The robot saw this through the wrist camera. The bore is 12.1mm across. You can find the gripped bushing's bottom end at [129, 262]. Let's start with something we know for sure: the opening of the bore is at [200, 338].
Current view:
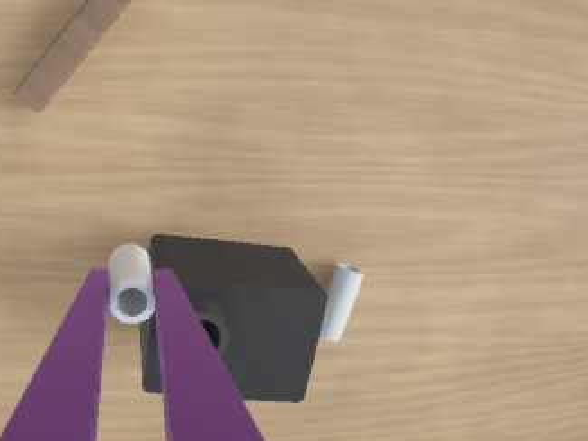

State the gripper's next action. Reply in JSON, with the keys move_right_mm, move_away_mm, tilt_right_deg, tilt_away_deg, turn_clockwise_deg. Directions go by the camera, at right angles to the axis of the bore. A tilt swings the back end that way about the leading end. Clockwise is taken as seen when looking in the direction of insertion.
{"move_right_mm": 16.6, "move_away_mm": 27.5, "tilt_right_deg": -1, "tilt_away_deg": 0, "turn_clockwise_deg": 0}
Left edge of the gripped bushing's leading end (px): [109, 266]
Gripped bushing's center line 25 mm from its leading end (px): [131, 296]
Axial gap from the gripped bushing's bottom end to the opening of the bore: 0.0024 m
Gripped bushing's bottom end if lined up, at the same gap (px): [201, 342]
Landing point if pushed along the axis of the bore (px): [129, 260]
